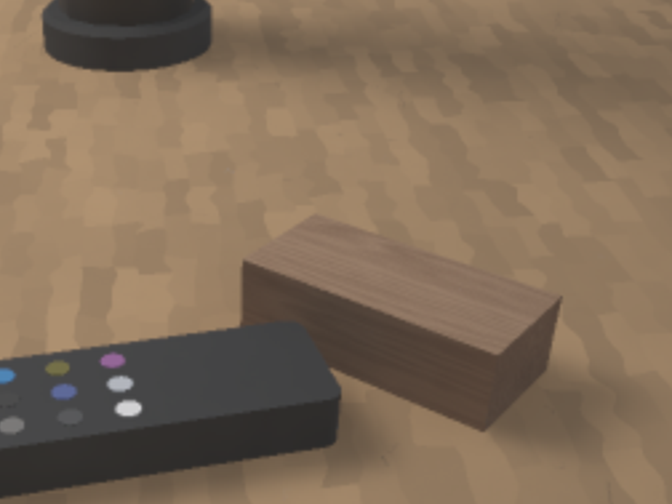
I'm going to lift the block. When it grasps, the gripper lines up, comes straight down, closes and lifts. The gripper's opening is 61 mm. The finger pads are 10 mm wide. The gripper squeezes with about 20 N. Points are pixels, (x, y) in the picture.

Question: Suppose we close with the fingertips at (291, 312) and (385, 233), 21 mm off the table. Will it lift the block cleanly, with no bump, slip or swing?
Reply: Yes
